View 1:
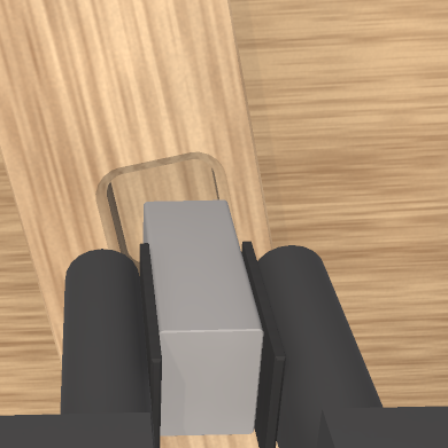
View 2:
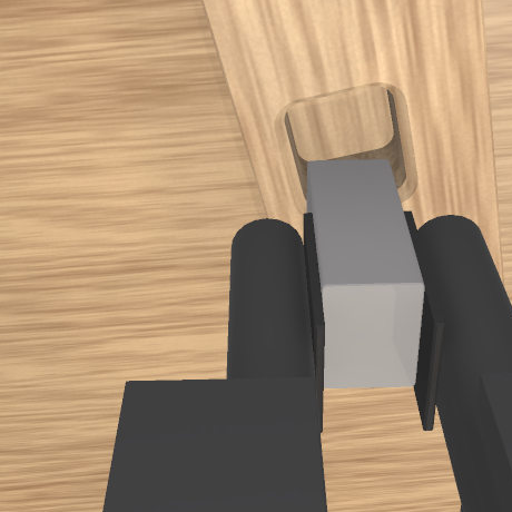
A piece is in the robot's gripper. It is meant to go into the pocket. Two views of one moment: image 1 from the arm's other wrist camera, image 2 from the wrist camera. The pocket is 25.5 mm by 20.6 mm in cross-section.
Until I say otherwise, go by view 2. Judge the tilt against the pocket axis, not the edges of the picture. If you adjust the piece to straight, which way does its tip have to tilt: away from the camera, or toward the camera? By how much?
Toward the camera, 9 degrees

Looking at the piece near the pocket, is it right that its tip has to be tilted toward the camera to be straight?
Yes

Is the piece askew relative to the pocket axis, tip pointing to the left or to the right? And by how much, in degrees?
0 degrees

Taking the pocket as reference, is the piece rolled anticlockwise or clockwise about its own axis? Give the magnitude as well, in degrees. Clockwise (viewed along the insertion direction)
Clockwise, 12 degrees

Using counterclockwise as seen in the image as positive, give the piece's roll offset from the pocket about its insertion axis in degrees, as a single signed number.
-12

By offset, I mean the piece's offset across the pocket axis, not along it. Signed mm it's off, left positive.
2.2 mm

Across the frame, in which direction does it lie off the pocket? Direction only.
left

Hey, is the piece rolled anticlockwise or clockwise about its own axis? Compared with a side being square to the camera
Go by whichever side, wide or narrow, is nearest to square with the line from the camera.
Clockwise

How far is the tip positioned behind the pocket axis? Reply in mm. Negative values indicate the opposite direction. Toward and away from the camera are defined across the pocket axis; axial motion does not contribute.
1.7

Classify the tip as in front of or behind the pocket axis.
Behind
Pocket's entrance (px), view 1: [170, 232]
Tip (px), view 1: [183, 248]
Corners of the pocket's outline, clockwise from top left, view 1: [102, 181], [211, 158], [235, 281], [131, 301]
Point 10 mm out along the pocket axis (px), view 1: [172, 253]
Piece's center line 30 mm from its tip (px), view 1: [202, 354]
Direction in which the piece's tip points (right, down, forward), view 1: [-0.01, -0.52, 0.86]
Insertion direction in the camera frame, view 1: [0.02, -0.39, 0.92]
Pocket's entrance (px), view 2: [348, 155]
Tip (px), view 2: [346, 206]
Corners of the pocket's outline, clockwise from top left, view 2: [281, 112], [393, 87], [410, 194], [308, 216]
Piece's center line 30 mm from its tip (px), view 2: [364, 308]
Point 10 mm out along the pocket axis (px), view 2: [355, 188]
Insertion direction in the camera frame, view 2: [-0.05, -0.64, 0.77]
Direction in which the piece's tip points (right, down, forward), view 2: [-0.01, -0.52, 0.86]
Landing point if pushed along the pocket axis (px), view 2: [338, 164]
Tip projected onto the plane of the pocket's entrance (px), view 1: [180, 221]

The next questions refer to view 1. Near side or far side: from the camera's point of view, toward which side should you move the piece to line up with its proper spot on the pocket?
Far side

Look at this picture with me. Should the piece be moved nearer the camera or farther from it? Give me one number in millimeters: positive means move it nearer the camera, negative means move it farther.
-1.9 mm
